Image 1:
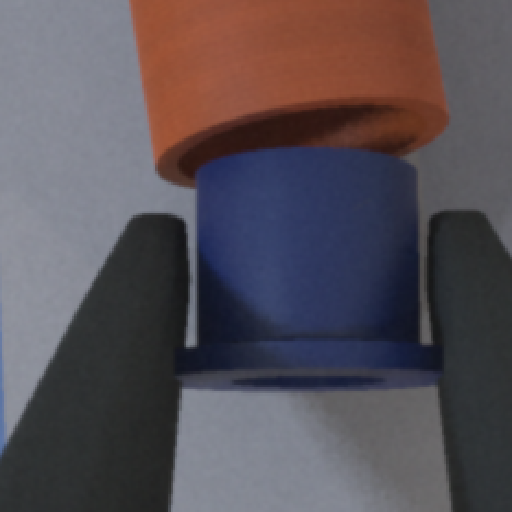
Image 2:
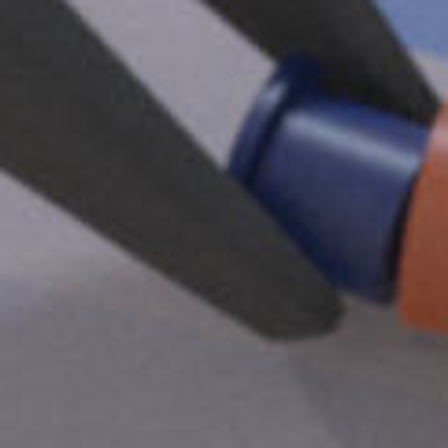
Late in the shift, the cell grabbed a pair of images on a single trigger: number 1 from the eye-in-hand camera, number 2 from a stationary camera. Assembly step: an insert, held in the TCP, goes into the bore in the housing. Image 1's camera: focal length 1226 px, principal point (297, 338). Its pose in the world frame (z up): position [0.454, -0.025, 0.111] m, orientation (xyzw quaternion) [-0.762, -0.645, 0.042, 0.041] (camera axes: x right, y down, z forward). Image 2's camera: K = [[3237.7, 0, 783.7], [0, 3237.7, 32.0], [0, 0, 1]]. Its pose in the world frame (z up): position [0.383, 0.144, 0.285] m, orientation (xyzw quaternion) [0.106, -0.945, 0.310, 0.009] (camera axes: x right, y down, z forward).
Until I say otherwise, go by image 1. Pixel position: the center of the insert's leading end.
(306, 176)
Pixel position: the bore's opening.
(302, 148)
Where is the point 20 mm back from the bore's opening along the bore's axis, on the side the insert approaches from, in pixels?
(345, 400)
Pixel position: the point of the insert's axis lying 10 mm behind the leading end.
(308, 299)
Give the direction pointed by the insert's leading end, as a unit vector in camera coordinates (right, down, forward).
[-0.01, -0.99, 0.11]
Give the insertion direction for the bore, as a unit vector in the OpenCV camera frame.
[-0.16, -0.98, 0.12]
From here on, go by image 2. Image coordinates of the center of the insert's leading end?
(415, 222)
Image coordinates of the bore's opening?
(430, 208)
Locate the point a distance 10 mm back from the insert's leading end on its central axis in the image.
(321, 188)
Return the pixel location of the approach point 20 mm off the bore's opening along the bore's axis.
(231, 165)
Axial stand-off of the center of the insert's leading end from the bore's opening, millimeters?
1.5 mm
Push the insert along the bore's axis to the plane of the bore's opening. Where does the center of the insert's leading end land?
(430, 225)
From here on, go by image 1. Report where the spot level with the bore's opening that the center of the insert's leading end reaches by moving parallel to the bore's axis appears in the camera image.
(303, 158)
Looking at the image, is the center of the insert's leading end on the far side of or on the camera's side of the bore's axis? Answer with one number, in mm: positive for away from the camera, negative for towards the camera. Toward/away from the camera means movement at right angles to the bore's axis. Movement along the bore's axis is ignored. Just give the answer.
3.0
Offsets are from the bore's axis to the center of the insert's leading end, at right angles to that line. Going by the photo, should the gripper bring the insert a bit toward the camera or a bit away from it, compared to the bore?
A bit toward the camera, 3.0 mm.
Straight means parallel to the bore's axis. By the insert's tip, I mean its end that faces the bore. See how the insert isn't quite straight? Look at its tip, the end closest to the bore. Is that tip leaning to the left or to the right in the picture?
Right
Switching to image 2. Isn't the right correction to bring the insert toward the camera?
Yes
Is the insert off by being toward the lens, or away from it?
Away from the lens, 2.6 mm.
